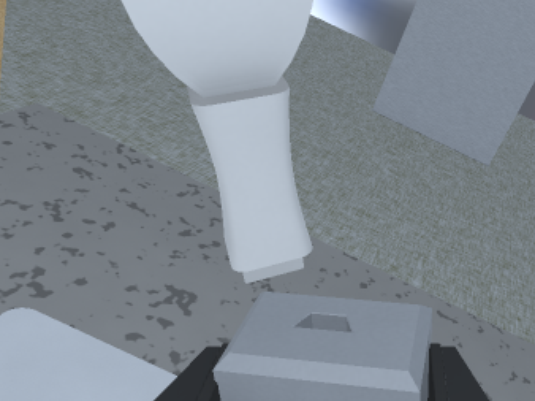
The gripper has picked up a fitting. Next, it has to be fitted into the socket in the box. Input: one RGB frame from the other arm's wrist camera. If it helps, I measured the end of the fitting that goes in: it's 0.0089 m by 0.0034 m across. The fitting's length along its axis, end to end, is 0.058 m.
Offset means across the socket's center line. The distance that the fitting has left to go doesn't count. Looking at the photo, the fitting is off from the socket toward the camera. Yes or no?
No

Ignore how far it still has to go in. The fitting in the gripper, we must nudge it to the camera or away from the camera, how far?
To the camera, 2.5 mm.

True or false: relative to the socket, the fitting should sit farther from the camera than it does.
False

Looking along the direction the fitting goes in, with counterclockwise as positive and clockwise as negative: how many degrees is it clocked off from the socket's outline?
30°

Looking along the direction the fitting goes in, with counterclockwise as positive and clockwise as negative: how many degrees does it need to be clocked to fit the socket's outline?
-30°

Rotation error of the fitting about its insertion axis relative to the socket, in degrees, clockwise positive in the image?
-30

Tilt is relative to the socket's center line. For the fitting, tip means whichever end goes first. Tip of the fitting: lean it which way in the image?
Left

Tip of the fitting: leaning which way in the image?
Right

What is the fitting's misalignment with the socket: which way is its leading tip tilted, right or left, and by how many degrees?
Right, 3 degrees

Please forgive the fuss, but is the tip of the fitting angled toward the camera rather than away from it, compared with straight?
No

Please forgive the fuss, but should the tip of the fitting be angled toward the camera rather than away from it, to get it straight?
Yes

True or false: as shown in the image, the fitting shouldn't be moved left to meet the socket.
True

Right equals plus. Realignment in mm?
7.1 mm

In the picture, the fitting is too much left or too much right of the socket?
Too much left
